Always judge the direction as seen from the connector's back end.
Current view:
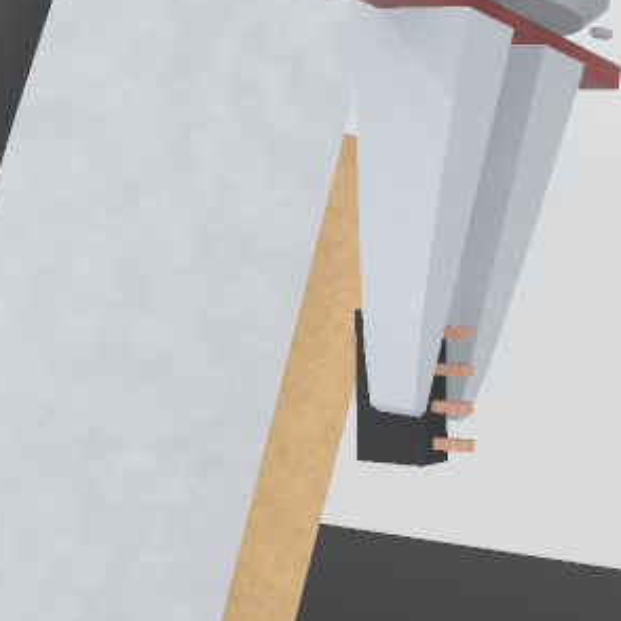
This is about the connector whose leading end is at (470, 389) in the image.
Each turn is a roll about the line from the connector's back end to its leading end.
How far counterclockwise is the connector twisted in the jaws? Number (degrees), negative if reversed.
-10

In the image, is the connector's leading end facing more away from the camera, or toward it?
toward
